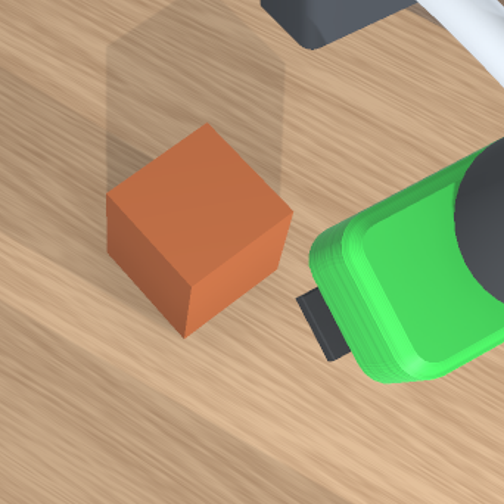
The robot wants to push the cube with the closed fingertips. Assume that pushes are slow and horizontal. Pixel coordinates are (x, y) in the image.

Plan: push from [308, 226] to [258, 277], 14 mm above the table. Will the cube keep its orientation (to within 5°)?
No.
